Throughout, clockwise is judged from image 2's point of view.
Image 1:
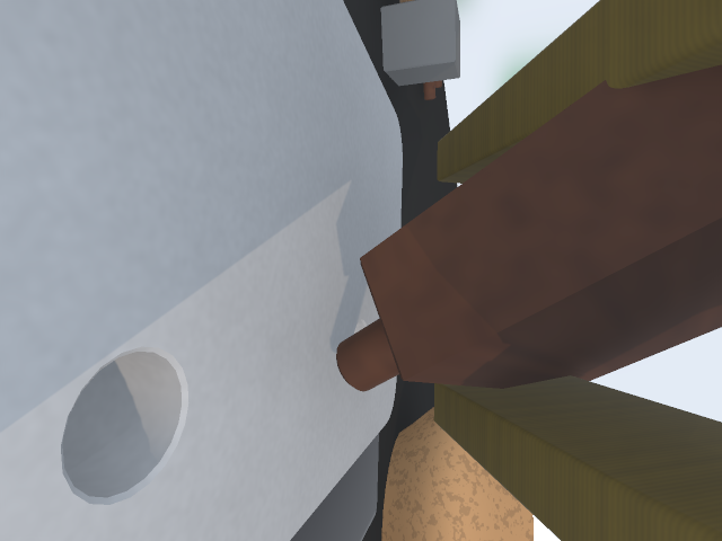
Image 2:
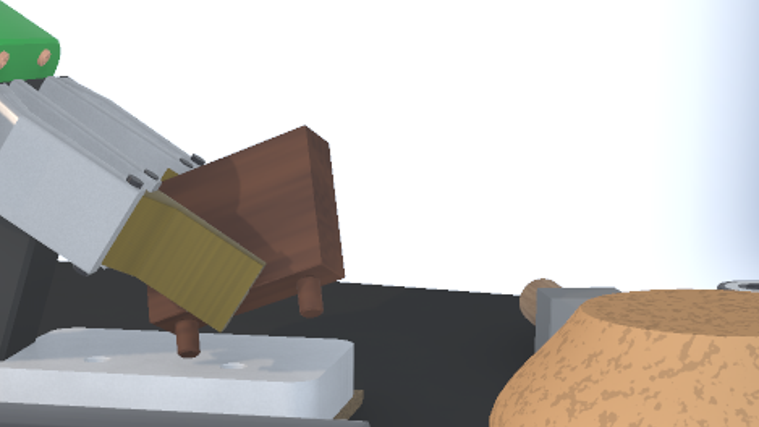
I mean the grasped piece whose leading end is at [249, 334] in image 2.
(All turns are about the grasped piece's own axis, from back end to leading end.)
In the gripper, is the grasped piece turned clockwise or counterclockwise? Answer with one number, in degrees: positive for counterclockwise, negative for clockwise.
15.4
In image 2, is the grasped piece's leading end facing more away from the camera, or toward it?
toward
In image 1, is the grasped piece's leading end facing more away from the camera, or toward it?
away
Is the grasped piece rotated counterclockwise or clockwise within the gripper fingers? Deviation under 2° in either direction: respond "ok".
counterclockwise
